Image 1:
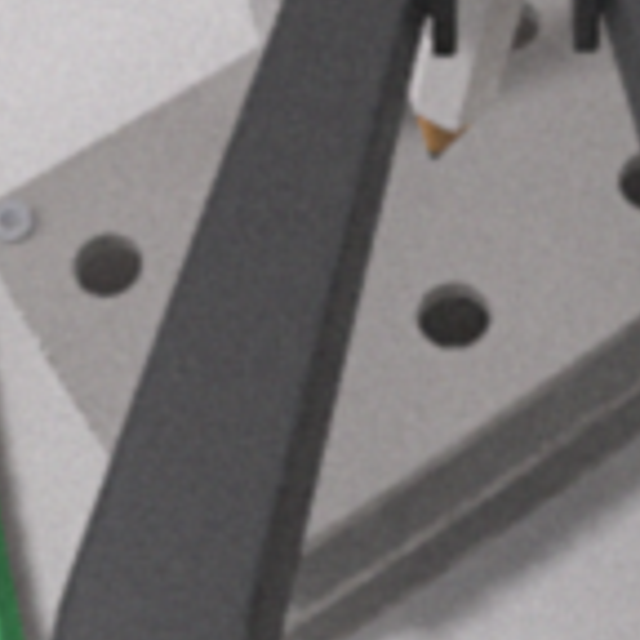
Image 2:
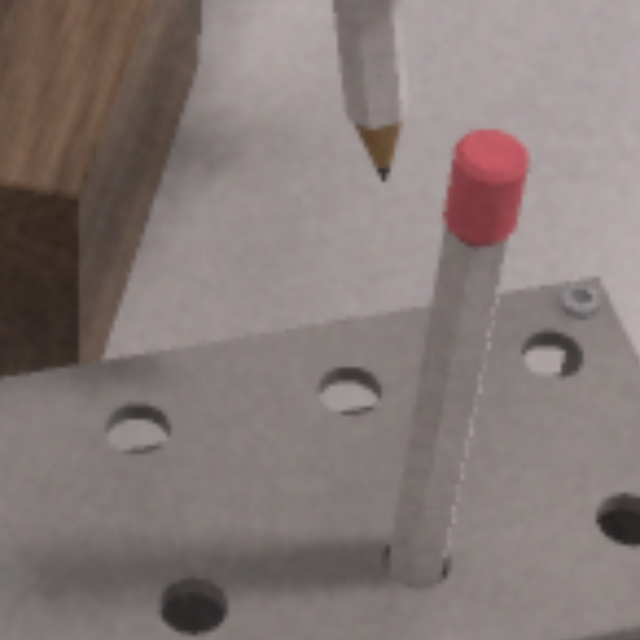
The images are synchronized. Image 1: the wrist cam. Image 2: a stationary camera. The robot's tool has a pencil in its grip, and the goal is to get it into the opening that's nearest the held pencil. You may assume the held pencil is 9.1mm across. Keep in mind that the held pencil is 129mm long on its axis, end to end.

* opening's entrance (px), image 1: (453, 315)
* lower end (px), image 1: (433, 157)
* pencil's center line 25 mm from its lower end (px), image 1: (467, 26)
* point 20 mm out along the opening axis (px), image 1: (446, 243)
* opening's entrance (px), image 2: (350, 390)
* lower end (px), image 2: (384, 179)
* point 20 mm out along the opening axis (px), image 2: (361, 305)
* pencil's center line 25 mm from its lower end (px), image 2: (370, 40)
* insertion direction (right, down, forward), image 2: [-0.10, 0.65, 0.75]
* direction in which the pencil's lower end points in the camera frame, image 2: [0.07, 0.70, 0.71]
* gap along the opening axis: 45 mm
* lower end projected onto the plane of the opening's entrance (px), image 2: (356, 378)
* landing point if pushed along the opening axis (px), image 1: (453, 334)
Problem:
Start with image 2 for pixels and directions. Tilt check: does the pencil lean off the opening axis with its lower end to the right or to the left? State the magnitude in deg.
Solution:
right, 10°
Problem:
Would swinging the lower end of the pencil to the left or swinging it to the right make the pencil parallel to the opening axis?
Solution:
left
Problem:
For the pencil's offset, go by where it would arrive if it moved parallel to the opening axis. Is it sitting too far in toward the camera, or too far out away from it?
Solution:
Too far out away from it
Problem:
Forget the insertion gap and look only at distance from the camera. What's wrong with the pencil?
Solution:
Too far from the camera.
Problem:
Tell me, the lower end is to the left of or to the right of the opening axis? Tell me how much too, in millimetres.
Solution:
right, 1 mm
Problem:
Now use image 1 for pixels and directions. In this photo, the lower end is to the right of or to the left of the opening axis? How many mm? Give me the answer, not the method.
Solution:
0 mm
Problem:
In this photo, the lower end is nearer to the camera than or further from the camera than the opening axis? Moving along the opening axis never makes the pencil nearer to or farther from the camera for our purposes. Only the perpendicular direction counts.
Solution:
nearer
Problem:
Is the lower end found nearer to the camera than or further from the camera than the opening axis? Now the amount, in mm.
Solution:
nearer, 3 mm
